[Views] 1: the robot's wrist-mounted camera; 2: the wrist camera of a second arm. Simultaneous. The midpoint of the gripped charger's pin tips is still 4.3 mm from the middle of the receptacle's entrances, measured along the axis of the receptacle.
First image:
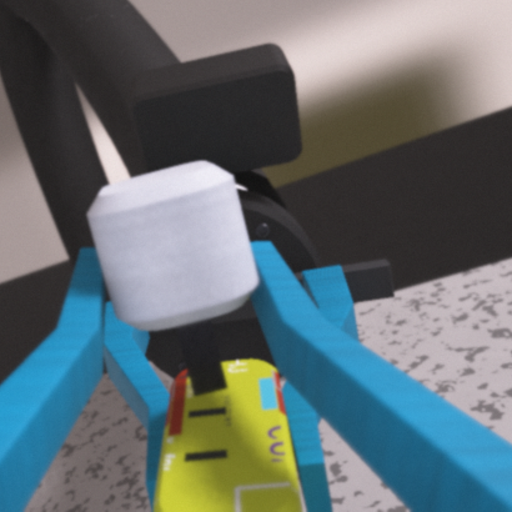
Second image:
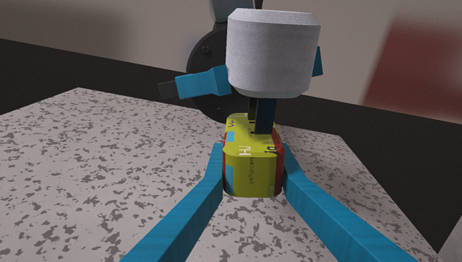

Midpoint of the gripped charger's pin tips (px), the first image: (207, 377)
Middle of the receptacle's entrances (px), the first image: (206, 432)
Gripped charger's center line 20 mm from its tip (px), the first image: (180, 278)
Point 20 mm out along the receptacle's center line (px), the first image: (184, 328)
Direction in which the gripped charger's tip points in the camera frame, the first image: [0.26, 0.96, 0.11]
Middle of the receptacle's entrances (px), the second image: (258, 127)
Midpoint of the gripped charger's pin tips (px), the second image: (258, 126)
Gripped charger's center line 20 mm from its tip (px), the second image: (265, 73)
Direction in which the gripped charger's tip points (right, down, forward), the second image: [-0.06, 0.90, 0.43]
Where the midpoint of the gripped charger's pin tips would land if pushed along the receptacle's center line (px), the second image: (258, 137)
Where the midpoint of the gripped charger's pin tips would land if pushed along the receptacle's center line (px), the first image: (211, 397)
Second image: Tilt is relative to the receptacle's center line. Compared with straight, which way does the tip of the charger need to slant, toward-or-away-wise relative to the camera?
Toward the camera
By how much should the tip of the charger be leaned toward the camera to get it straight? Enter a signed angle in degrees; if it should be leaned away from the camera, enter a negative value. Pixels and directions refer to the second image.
5°
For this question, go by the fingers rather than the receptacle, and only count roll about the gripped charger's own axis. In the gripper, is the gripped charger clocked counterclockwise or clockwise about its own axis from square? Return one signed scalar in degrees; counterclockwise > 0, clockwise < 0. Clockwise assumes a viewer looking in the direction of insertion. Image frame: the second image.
-1
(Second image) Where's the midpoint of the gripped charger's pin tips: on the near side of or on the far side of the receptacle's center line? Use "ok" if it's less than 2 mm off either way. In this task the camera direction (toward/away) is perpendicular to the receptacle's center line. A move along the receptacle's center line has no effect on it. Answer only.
Near side
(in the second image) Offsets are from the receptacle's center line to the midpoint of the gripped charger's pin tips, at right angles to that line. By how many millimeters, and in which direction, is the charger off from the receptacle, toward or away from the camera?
11.3 mm toward the camera
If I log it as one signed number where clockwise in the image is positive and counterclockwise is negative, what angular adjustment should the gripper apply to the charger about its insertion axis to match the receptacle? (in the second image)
9°
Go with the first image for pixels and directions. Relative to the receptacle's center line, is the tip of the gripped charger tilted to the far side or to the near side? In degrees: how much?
5 degrees to the near side
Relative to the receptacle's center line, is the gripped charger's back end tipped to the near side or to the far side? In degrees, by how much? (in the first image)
5 degrees to the far side
